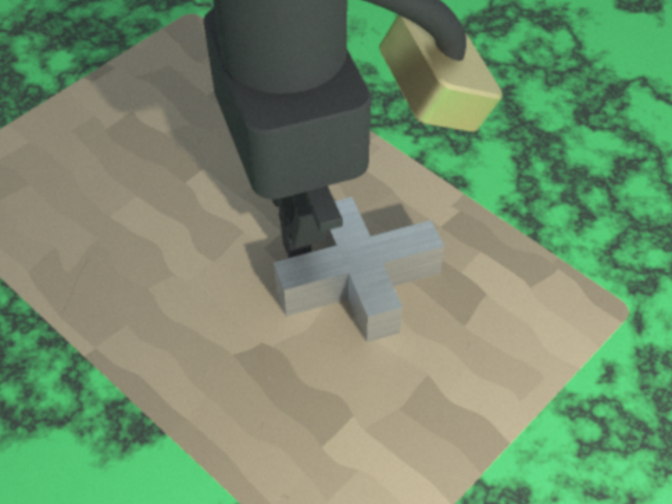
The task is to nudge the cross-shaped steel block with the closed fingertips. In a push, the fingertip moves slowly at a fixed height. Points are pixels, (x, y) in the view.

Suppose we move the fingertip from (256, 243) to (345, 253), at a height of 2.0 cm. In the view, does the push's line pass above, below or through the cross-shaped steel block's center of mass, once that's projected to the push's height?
Through it

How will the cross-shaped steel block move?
It slides along with almost no turn.
